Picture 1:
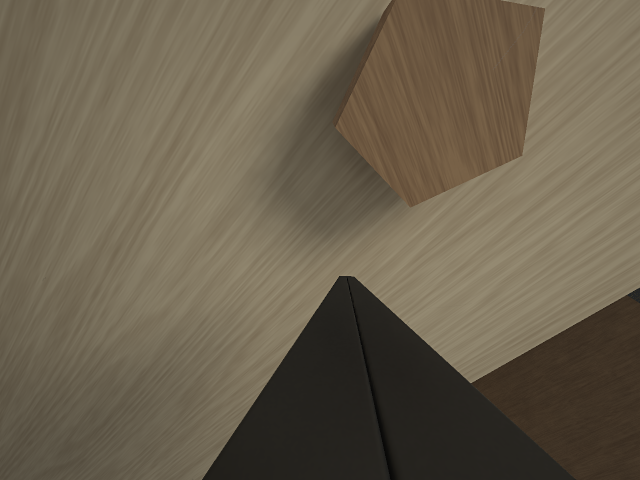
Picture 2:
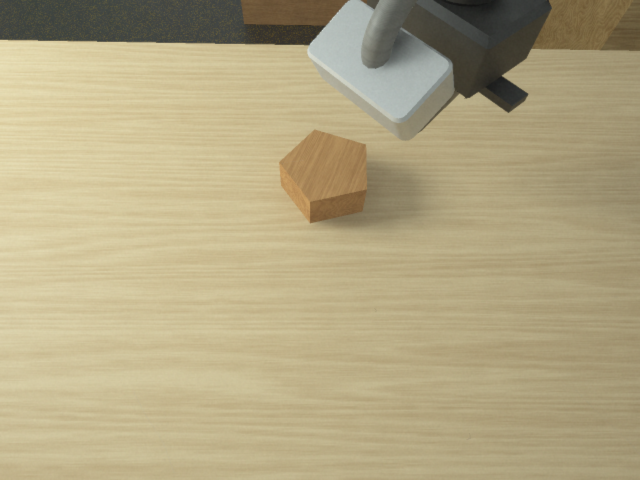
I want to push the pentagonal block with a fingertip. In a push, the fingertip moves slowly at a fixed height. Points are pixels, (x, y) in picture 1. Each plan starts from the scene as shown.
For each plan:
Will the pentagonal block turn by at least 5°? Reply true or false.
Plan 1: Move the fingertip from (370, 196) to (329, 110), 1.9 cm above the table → true
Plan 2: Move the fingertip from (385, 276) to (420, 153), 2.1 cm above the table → false
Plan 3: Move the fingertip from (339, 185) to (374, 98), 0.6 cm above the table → true
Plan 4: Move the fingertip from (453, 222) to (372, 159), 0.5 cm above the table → true
